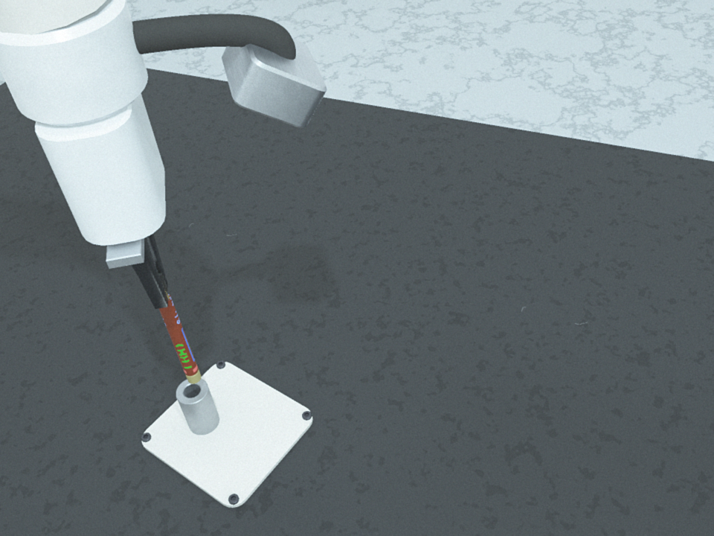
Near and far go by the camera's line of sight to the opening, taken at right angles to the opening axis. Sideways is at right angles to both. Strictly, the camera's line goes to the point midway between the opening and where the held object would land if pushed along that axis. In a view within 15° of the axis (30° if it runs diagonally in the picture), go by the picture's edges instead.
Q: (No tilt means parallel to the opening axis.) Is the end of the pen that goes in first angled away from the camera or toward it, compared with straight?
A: toward

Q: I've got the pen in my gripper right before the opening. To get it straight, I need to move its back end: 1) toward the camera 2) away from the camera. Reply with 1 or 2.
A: 1

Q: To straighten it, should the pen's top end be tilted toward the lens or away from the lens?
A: Toward the lens, 3.4 degrees.

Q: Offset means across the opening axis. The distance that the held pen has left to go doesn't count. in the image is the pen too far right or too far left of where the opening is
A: too far right
